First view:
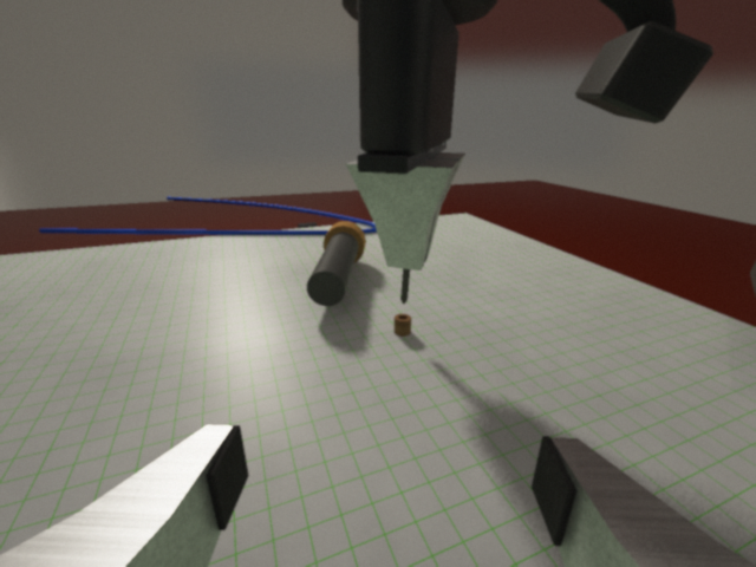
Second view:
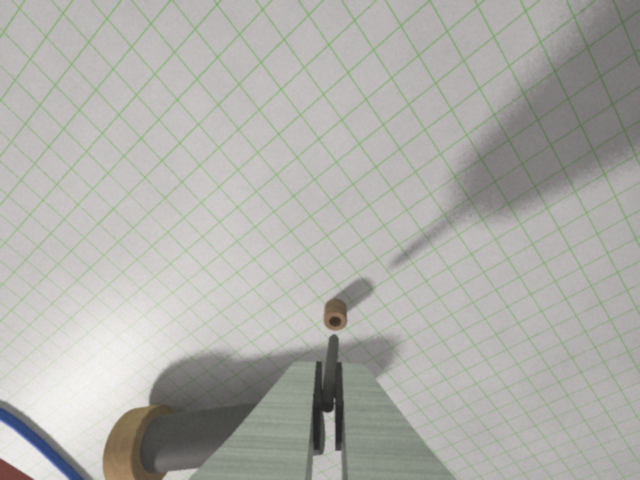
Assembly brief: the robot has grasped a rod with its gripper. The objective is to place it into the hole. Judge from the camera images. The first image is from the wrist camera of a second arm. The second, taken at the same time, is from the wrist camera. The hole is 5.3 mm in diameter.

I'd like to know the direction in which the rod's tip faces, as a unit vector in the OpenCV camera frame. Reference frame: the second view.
[0.11, -0.34, 0.93]
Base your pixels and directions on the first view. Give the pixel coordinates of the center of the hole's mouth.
(402, 317)
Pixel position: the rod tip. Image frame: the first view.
(403, 303)
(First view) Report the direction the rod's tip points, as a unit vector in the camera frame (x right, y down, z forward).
[-0.05, 0.93, 0.37]
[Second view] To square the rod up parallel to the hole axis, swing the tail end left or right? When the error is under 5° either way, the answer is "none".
none
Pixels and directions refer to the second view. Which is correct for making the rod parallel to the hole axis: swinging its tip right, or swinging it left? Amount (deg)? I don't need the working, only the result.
2.9° left
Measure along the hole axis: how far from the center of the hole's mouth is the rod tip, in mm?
8.9 mm
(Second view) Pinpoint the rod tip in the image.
(334, 335)
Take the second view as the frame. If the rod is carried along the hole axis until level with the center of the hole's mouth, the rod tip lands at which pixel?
(334, 321)
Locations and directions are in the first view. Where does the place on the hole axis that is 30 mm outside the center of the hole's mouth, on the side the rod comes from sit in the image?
(405, 268)
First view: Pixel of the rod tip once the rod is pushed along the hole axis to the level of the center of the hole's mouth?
(403, 317)
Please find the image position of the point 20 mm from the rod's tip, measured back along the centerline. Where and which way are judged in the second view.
(330, 374)
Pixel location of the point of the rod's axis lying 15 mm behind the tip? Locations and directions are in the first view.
(405, 278)
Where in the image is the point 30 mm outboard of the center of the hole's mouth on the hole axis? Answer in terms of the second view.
(334, 378)
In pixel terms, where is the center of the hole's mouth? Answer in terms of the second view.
(335, 321)
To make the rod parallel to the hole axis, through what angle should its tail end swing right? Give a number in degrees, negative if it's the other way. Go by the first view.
-2.0
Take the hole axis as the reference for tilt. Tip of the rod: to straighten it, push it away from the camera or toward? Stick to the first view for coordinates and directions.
Away
